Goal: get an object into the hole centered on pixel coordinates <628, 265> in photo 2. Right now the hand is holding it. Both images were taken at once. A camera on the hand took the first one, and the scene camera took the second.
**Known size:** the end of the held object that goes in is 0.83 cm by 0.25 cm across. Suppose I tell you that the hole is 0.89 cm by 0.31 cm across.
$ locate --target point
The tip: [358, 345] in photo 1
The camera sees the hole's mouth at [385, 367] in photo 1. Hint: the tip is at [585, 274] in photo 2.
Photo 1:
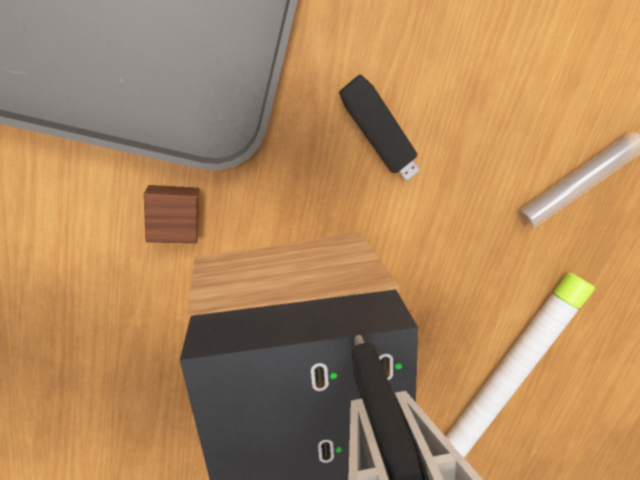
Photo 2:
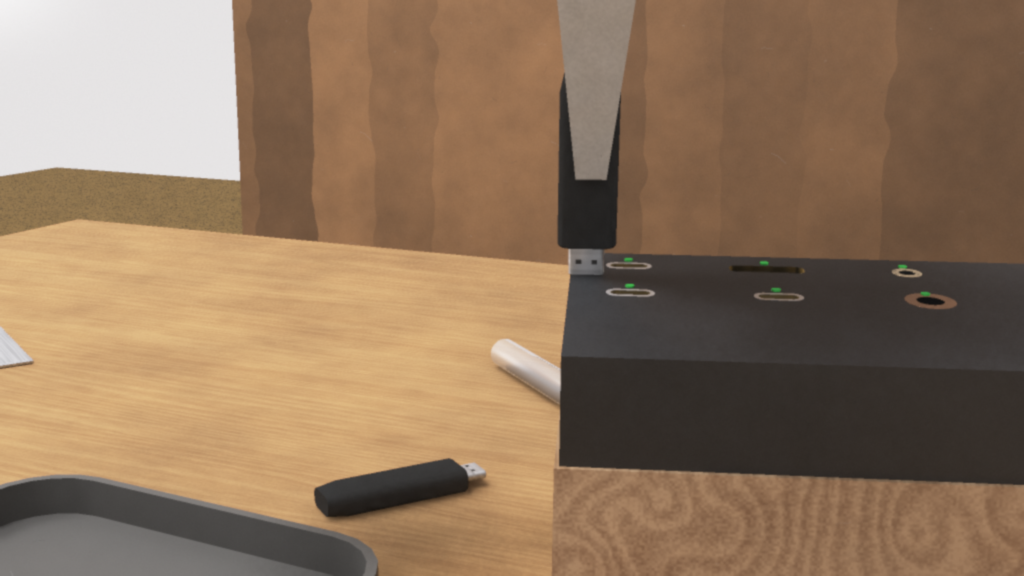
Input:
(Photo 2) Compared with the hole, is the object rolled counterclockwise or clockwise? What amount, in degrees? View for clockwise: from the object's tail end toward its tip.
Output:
counterclockwise, 2°
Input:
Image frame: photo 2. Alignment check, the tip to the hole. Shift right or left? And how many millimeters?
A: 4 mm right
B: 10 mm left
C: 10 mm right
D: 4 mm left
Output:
C
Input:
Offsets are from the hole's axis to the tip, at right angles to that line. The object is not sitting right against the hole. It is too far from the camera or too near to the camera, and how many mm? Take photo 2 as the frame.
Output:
Too near to the camera, by 8 mm.
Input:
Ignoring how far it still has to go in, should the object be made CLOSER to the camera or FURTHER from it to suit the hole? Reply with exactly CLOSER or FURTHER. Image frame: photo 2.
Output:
FURTHER
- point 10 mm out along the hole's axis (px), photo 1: [394, 390]
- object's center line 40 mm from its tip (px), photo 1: [397, 457]
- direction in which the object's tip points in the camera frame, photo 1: [-0.13, -0.40, 0.91]
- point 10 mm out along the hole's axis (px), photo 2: [630, 225]
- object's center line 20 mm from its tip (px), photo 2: [587, 190]
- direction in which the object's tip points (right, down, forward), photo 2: [0.00, 0.95, 0.31]
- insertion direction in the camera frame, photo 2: [0.00, 0.95, 0.31]
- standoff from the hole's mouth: 0 mm
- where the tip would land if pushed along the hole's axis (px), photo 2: [585, 274]
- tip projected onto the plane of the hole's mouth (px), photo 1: [358, 345]
